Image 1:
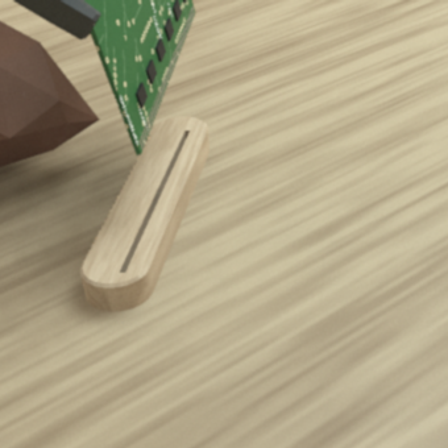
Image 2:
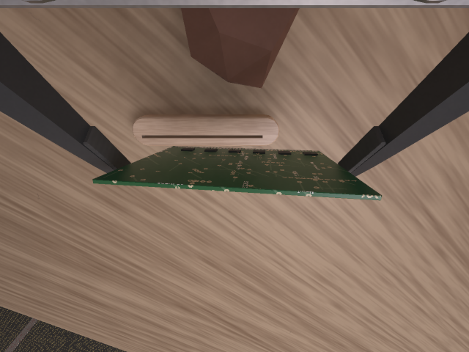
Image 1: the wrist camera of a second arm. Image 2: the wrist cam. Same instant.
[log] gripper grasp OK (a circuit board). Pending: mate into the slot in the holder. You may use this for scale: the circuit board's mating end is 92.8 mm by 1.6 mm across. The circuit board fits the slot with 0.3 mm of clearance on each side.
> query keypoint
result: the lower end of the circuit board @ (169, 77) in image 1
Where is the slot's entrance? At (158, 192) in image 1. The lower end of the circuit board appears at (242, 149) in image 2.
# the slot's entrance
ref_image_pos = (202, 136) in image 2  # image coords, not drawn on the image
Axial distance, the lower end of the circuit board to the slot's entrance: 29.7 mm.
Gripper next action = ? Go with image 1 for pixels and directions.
Swing the circuit board's tail end 10 deg to the right and 5 deg further from the camera, pivoting on its leading end. Move the circuit board 9 mm to the left and 29 mm nearer to the camera. Then guide it straight in.
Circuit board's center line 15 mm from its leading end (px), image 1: (157, 38)
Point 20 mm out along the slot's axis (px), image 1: (151, 142)
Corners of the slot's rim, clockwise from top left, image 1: (184, 132), (189, 132), (127, 269), (120, 268)
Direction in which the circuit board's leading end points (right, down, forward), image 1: [0.22, 0.67, 0.71]
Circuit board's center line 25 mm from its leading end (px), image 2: (238, 158)
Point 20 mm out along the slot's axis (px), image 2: (198, 144)
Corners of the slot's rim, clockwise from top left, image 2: (144, 135), (260, 135), (260, 138), (144, 138)
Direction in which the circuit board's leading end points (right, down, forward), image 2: [0.13, -0.32, 0.94]
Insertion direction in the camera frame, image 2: [0.00, -0.45, 0.89]
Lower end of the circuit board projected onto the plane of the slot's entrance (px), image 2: (241, 136)
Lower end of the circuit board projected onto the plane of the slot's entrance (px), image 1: (178, 150)
